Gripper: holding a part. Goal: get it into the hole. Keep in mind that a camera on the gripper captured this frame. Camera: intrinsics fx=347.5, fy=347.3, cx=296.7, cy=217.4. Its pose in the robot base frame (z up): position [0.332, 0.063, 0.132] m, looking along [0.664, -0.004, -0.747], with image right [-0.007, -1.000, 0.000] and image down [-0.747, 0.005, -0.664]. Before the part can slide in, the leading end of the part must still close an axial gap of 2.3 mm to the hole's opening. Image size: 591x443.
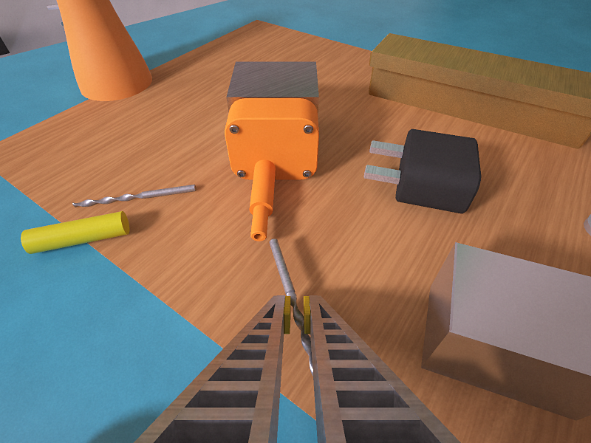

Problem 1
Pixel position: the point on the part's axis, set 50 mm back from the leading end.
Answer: (308, 346)
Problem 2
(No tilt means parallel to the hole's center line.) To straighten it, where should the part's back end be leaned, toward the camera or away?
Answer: It should be leaned away from the camera.
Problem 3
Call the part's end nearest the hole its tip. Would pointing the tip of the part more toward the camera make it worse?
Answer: No
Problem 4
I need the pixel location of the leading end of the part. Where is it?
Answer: (273, 241)
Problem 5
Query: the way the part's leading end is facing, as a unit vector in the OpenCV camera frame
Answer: [-0.29, -0.70, 0.65]
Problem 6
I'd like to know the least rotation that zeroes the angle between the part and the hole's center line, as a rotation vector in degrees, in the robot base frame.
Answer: [0, -1, -17]
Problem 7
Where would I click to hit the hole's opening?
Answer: (258, 236)
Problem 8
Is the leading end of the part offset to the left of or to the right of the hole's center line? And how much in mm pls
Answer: Right, 6.6 mm
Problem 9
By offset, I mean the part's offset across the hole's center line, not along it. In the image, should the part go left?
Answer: Yes
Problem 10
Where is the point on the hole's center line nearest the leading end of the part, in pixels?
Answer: (258, 240)
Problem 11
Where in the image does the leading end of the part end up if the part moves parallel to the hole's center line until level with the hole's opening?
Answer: (273, 236)
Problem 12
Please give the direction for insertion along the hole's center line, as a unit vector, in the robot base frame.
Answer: [1.00, -0.01, 0.00]
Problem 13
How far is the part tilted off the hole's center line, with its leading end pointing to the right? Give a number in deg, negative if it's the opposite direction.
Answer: -17
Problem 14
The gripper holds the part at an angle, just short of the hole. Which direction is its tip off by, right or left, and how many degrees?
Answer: Left, 17 degrees
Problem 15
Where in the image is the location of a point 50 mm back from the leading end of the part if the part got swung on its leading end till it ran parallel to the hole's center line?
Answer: (266, 353)
